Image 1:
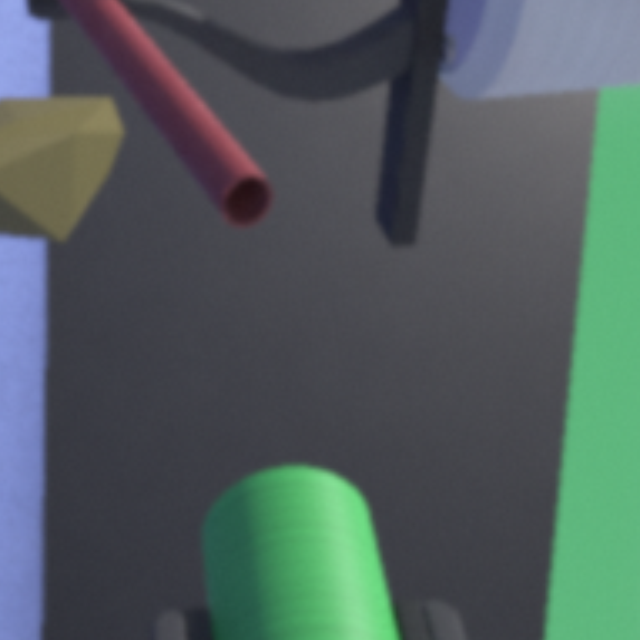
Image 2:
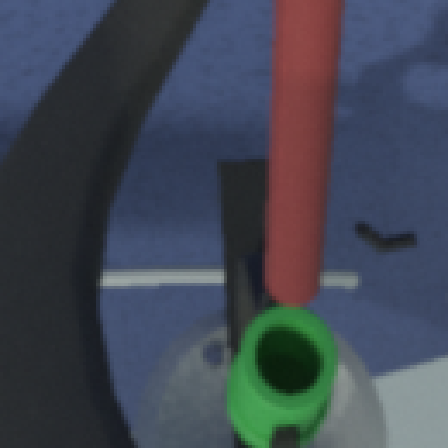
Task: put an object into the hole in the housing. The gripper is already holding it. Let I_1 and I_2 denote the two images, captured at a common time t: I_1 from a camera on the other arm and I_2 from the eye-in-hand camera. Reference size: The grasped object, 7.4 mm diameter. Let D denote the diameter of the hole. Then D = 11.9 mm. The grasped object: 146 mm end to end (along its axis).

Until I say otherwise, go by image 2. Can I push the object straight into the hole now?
No. Tilt the object's tail end 16.0° down in the image, pivoting on its leading end. Shift the object 3.3 mm right and 1.7 mm up in the image. Then guide it straight in.
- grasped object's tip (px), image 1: (246, 201)
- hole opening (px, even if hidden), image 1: (285, 531)
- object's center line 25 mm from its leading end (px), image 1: (185, 124)
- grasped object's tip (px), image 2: (293, 278)
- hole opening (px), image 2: (289, 356)
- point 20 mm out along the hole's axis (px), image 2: (297, 332)
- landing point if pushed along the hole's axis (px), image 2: (270, 367)
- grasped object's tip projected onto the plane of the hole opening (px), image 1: (302, 504)

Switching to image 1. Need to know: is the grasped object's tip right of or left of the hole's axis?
right

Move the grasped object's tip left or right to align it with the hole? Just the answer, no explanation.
left

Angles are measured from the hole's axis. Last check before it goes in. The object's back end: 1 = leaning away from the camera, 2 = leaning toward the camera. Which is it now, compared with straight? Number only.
2

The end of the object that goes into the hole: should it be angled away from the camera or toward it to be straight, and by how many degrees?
Toward the camera, 3.3°

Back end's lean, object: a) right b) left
b
